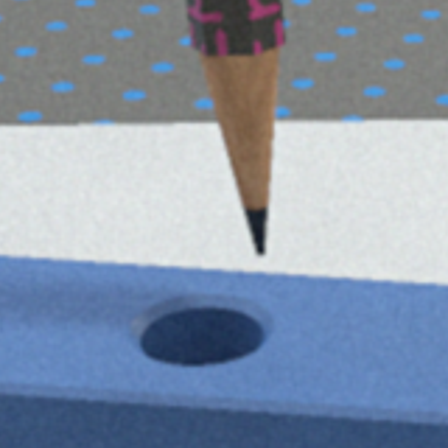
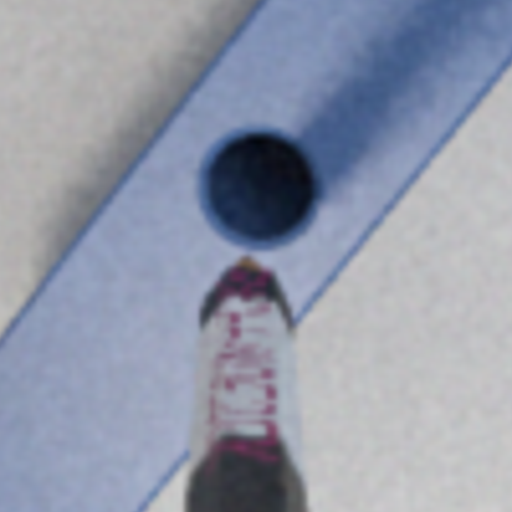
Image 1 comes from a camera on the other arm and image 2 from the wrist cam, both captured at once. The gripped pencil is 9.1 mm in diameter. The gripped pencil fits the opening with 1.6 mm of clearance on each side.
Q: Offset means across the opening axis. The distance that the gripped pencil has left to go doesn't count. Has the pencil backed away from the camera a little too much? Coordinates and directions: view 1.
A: Yes

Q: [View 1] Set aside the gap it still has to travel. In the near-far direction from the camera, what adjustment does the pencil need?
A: Move it nearer the camera.

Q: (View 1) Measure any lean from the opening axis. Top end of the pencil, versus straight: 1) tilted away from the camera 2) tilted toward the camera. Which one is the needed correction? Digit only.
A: 2

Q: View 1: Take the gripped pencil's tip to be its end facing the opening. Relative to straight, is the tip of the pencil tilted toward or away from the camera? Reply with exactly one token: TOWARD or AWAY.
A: TOWARD

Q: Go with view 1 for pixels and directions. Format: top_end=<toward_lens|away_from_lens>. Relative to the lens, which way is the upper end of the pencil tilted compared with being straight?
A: top_end=away_from_lens

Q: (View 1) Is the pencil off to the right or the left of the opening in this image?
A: The right

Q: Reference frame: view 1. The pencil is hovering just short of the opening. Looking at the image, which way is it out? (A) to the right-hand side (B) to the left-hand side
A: A

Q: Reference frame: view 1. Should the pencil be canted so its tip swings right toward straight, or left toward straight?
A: Left
